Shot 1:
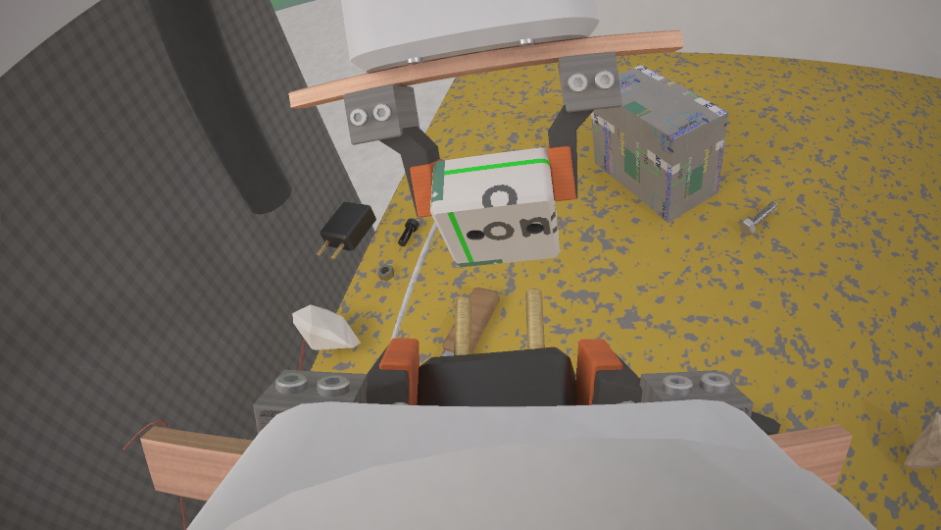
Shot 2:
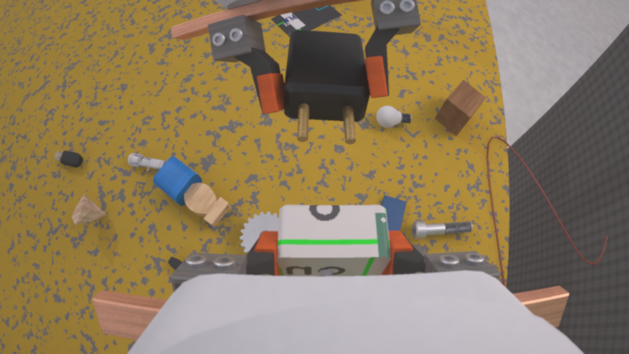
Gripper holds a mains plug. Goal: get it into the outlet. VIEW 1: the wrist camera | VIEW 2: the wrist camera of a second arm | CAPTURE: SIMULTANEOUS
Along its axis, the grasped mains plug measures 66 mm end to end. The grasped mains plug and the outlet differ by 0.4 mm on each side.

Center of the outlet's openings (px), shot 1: [505, 231]
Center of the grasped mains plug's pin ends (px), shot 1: [498, 295]
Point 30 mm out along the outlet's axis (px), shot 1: [507, 319]
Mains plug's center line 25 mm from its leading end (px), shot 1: [498, 387]
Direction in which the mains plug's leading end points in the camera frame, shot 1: [0.01, -0.87, 0.49]
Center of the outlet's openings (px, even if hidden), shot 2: [325, 222]
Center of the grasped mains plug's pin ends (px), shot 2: [326, 140]
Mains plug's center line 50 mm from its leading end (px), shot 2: [325, 63]
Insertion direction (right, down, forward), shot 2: [0.00, 0.84, -0.54]
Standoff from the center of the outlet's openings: 29 mm
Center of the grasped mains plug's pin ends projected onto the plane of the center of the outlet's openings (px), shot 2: [328, 205]
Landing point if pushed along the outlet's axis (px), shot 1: [496, 207]
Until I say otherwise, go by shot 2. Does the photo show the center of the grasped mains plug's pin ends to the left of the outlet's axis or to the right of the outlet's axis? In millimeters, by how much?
Right, 1 mm
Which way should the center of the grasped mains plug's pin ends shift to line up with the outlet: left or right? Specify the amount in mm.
Left, 1 mm
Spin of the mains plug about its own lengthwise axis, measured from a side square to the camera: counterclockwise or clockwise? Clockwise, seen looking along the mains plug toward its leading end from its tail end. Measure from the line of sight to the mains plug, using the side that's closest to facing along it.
Counterclockwise
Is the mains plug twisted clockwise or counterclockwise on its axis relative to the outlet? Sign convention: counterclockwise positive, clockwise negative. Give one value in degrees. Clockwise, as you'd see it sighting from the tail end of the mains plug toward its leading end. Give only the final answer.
+3
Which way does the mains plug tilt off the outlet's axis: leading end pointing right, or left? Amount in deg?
0 degrees
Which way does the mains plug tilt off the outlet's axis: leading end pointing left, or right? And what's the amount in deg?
0 degrees
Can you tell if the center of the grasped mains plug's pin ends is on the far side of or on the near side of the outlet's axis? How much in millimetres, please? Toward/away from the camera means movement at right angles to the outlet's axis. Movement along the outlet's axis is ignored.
Near side, 13 mm
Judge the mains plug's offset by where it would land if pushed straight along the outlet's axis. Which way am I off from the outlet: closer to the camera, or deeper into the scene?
Closer to the camera.
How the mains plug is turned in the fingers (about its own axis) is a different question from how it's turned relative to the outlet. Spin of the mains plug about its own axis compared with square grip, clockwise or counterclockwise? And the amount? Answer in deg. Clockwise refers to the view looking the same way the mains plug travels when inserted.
Counterclockwise, 16 degrees
